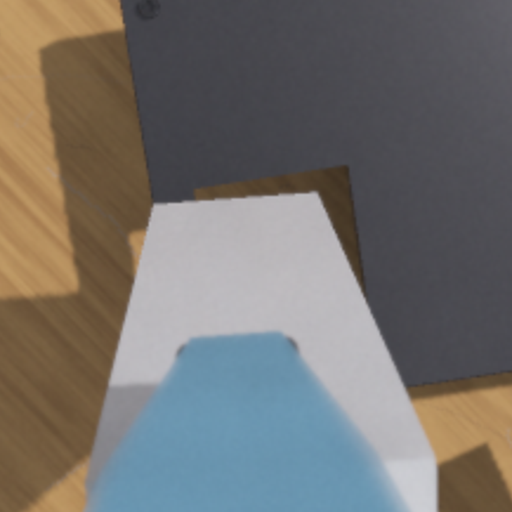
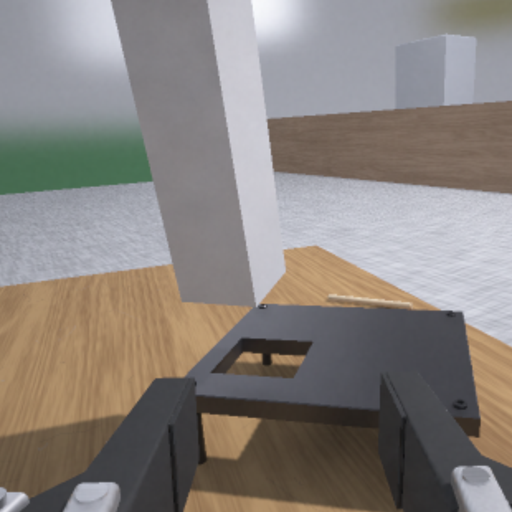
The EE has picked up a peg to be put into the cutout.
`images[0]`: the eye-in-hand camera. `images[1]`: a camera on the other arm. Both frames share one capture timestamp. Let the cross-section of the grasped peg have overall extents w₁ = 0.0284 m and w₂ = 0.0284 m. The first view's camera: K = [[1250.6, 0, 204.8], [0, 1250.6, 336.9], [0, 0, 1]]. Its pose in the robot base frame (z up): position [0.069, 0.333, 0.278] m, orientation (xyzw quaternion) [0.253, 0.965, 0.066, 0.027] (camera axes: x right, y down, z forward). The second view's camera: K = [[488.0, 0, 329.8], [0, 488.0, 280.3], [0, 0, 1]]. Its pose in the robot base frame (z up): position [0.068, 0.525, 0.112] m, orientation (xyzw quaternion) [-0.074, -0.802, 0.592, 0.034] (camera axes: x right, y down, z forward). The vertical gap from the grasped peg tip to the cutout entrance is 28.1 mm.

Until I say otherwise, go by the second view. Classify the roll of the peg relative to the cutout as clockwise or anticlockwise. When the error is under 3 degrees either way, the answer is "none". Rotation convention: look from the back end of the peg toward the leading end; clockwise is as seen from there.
Clockwise
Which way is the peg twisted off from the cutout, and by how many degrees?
Clockwise, 5°
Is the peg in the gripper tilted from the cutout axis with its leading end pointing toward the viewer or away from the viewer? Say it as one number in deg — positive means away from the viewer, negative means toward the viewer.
8
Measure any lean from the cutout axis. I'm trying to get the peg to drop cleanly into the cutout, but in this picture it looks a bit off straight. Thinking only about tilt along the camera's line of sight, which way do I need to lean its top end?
Away from the camera
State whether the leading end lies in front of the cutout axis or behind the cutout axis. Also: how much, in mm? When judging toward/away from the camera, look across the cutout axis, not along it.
Behind, 3 mm
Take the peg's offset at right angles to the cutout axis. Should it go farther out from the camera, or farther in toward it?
Farther in toward the camera, 3 mm.
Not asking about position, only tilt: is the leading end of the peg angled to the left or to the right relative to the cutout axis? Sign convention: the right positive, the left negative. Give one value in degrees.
4
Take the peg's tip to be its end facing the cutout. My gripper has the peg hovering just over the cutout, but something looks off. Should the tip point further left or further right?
Further left.
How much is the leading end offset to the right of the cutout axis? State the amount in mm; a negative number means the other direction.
-8
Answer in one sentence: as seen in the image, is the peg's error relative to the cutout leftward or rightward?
Its error is leftward.
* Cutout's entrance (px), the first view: (282, 254)
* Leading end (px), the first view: (240, 277)
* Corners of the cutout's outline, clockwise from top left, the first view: (193, 189), (348, 164), (369, 318), (217, 342)
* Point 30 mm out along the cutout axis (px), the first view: (289, 267)
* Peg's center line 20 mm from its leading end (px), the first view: (243, 307)
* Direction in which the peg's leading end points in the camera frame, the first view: [0.01, -0.29, 0.96]
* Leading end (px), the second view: (236, 285)
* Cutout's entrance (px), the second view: (265, 356)
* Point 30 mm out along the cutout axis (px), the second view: (258, 280)
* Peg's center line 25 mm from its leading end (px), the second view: (224, 220)
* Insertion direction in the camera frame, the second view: [0.03, 0.95, 0.30]
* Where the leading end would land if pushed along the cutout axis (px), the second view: (242, 355)
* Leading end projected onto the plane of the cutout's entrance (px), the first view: (239, 264)
